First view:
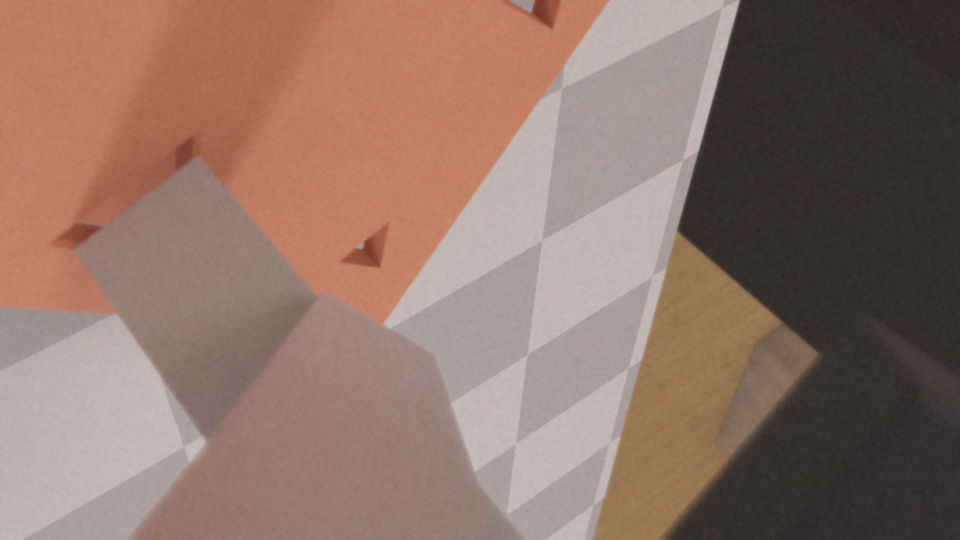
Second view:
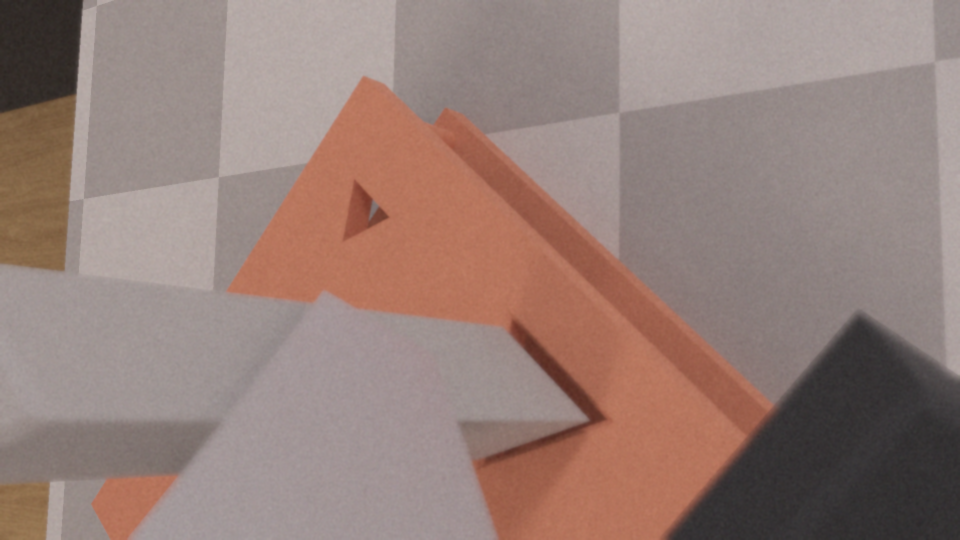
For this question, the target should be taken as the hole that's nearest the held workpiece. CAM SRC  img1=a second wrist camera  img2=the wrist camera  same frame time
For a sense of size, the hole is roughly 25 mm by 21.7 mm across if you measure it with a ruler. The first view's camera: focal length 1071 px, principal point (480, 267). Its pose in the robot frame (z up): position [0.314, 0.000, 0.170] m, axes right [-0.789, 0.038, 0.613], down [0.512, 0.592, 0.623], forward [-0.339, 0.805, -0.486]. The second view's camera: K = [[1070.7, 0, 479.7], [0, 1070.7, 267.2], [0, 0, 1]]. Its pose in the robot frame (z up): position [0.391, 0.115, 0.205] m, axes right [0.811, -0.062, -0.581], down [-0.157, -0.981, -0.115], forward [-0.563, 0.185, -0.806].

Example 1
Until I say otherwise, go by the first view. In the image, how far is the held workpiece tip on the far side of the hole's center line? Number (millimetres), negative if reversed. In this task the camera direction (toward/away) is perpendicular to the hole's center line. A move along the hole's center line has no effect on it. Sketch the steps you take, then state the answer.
The first view: tip at (153, 220), hole at (150, 214)
The second view: tip at (525, 402), hole at (530, 399)
Let g be the gap along the axis, d the offset away from the first view's camera, and s the offset to the right in the first view
s ≈ -0.1 mm
In the first view it looks 1.0 mm out along the axis: 0.74 g + 0.67 d = 1.0
In the second view it looks 0.5 mm across the axis (down is positive): -0.96 d + 0.27 s = 0.5
Solving: g = 1.8 mm, d = -0.5 mm
So: -0.5
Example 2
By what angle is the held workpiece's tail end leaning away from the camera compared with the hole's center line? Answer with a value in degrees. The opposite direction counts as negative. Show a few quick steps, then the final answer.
Tip at (153, 220)
30 mm back along its center line: (254, 350)
If it were straight, that would be at (254, 350)
The difference has a component of 0.0 px toward the camera
At about 4.01 px/mm, that's 0.0 / 4.01 = 0.0 mm
Its tail end leans asin(0.0 / 30) = 0° that way
So: 0
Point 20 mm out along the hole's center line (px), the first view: (214, 297)
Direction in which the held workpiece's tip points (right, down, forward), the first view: [-0.61, -0.62, 0.49]
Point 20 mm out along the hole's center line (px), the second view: (457, 397)
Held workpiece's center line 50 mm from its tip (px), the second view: (309, 396)
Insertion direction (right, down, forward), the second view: [0.58, 0.11, 0.81]
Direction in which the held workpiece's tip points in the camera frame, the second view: [0.58, 0.11, 0.81]
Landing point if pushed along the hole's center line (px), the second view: (531, 402)
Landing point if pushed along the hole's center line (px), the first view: (148, 213)
